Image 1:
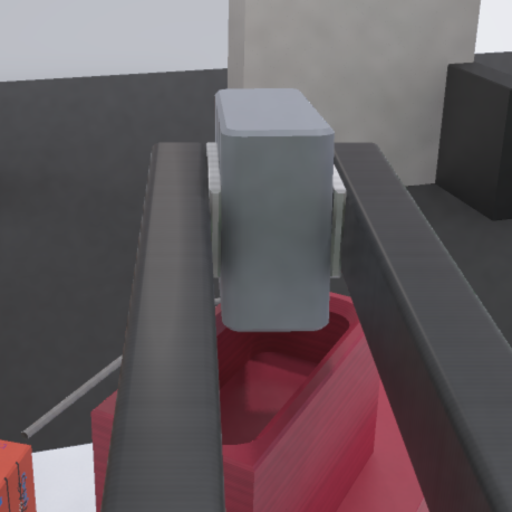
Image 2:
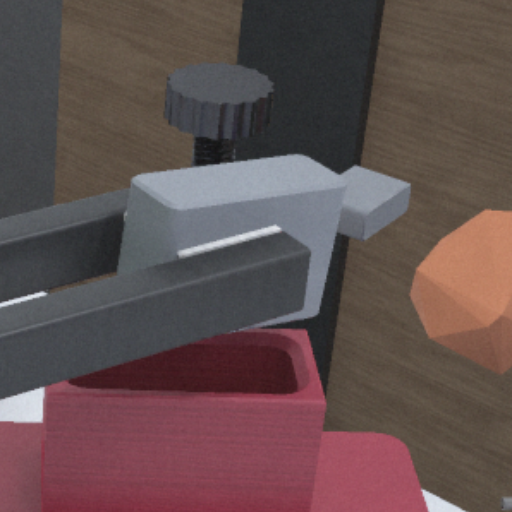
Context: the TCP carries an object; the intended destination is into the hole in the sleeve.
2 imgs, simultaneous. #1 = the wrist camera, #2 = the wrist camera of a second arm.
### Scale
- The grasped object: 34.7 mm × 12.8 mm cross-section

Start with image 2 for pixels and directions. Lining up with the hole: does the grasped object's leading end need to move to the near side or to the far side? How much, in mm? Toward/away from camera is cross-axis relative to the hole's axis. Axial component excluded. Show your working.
Image 2: lower end at (215, 315), hole at (181, 359)
Image 1: lower end at (265, 281), hole at (254, 351)
Let g be the gap along the axis, d the offset away from image 2's camera, and s the offset to the right in image 2
s ≈ 4.8 mm
In image 2 it looks 7.7 mm out along the axis: 0.84 g + 0.53 d - 0.01 s = 7.7
In image 1 it looks 1.2 mm across the axis (right is positive): -0.83 d + 0.55 s = 1.2
Solving: g = 8.1 mm, d = 1.7 mm
=> near side, 1.7 mm
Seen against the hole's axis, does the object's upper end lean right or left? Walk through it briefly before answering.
Lower end at (215, 315)
20 mm back along its center line: (236, 202)
If it were straight, that would be at (226, 205)
The difference has a component of 9.7 px right
At about 6.51 px/mm, that's 9.7 / 6.51 = 1.5 mm
Its upper end leans asin(1.5 / 20) = 4° that way, so its lower end points left
=> right
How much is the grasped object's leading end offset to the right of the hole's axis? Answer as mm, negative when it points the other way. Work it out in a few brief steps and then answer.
Lower end at (215, 315), hole at (181, 359)
Gap along the axis ≈ 8.1 mm
Pushed straight in, it lands at (211, 357)
Its miss has a component of 29.5 px right
Scale that way ≈ 6.17 px/mm
Offset = 29.5 / 6.17 = 4.8 mm
=> 4.8
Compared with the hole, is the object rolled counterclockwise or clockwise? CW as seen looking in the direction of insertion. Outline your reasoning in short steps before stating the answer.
Across its lower end, its midline runs from (129, 330) to (296, 300)
Matched to the hole, that would run from (112, 304) to (318, 325)
So it's rolled about 31° counterclockwise
=> counterclockwise
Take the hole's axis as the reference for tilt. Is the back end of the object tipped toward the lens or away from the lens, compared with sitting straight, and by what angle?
Away from the lens, 4°
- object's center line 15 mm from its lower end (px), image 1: (266, 174)
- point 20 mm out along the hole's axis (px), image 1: (258, 214)
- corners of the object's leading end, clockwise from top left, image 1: (219, 244), (293, 243), (325, 330), (227, 331)
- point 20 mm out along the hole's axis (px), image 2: (191, 253)
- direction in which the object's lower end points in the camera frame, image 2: [-0.09, 0.88, 0.46]
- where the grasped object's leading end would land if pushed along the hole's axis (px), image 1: (263, 333)
